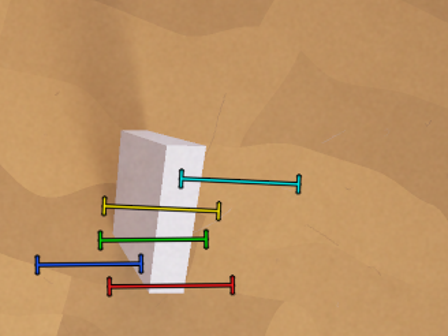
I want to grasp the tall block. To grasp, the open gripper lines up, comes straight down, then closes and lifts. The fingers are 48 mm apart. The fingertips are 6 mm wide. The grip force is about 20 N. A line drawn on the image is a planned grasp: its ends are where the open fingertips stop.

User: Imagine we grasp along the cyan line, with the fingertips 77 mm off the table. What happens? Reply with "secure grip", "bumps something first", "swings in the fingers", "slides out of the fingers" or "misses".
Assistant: bumps something first
